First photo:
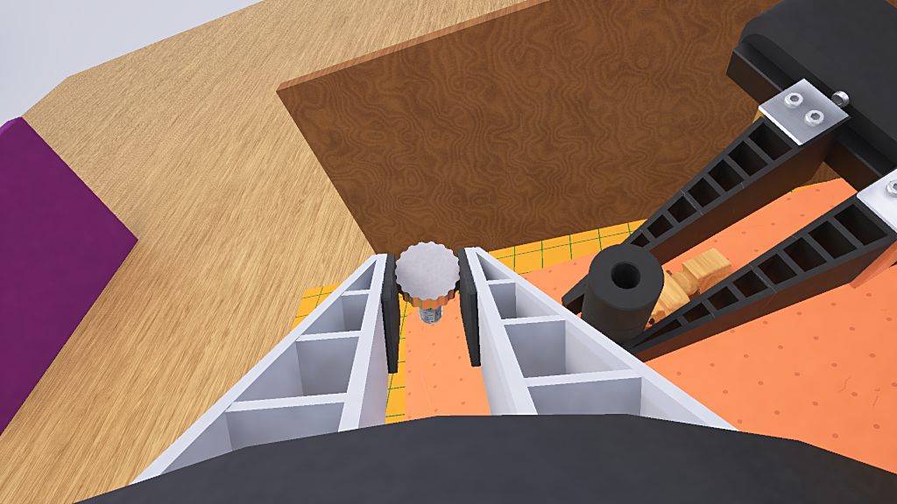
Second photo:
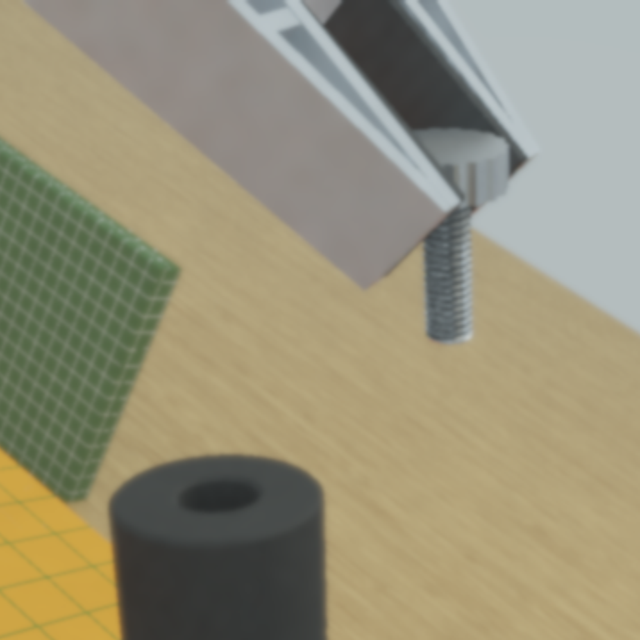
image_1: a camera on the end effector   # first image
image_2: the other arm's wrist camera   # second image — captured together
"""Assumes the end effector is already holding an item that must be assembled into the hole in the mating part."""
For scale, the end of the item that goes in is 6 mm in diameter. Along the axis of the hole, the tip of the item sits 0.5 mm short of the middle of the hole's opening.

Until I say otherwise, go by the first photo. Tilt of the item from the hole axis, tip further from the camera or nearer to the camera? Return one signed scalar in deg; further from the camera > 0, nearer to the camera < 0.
-2

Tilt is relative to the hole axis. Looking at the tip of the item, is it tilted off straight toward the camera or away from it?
Toward

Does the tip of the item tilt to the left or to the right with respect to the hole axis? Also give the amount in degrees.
left, 7°

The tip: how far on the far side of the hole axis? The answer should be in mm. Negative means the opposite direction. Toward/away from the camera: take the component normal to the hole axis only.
-9.2

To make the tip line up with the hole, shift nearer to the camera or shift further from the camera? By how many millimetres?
further, 9.2 mm

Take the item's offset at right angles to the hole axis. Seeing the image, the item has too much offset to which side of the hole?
The left

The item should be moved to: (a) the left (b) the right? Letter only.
b
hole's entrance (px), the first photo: (626, 275)
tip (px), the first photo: (430, 313)
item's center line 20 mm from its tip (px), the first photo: (428, 277)
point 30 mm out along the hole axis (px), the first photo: (645, 213)
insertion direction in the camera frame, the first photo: [0.13, 0.45, 0.88]
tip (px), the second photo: (448, 335)
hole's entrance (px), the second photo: (218, 493)
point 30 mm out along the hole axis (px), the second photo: (196, 143)
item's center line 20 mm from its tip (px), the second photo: (445, 176)
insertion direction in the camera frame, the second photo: [-0.04, 0.92, 0.39]
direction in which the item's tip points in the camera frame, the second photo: [-0.01, 0.86, 0.51]
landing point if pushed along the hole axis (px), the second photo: (448, 339)
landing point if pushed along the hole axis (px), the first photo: (431, 314)

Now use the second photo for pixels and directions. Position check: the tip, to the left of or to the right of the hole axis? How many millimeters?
right, 23.4 mm
